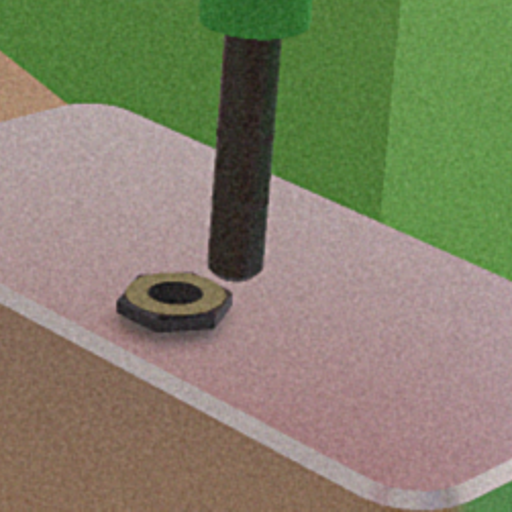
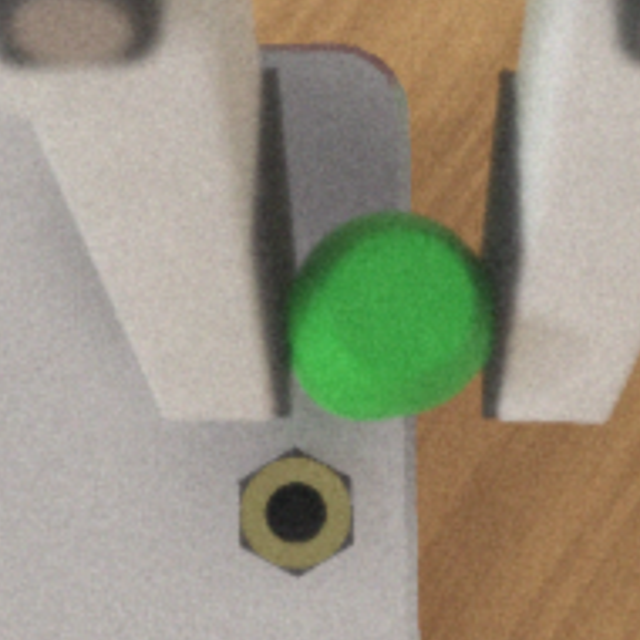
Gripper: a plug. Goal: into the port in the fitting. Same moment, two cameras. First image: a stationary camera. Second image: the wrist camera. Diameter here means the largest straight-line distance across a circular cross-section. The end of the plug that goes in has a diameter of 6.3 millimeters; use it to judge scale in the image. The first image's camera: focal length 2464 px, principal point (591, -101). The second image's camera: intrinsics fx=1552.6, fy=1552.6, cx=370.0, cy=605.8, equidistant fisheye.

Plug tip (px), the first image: (234, 273)
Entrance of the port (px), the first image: (175, 293)
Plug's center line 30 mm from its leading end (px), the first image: (254, 20)
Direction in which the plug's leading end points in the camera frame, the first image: [-0.11, 0.96, 0.26]
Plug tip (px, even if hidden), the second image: (352, 363)
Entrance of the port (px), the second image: (295, 513)
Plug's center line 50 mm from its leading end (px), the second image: (380, 328)
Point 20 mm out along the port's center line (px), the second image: (296, 523)
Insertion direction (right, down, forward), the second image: [-0.05, -0.11, 0.99]
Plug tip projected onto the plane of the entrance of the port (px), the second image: (348, 367)
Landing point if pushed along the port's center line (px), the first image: (228, 352)

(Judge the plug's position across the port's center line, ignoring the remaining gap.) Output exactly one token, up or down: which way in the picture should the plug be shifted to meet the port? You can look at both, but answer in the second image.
down

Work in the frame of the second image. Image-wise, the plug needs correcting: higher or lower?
Lower

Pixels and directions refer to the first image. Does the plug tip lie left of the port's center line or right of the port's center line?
Right

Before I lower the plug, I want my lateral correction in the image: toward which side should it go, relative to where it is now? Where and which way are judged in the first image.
The left.
